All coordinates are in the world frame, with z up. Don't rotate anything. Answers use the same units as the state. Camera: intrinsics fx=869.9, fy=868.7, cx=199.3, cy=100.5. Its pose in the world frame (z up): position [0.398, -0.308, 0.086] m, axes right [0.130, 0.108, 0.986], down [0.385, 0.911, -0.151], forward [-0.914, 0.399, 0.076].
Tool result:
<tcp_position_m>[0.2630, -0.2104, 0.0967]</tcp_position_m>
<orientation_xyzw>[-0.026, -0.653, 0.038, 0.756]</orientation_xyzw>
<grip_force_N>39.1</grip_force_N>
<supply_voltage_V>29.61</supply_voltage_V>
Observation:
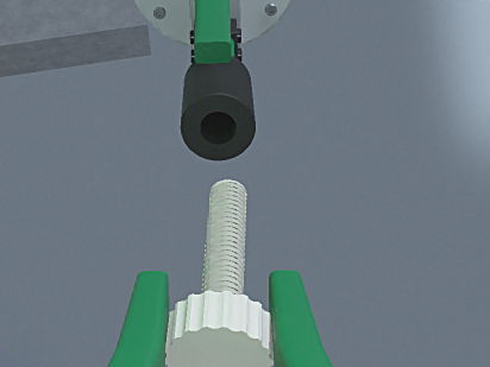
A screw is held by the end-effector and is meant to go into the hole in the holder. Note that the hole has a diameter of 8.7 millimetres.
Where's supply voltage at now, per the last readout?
29.61 V
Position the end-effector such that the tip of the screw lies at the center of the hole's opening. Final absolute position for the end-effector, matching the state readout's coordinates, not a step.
[0.2361, -0.2129, 0.0988]
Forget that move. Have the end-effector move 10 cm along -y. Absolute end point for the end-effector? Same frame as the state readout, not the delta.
[0.2630, -0.3104, 0.0967]
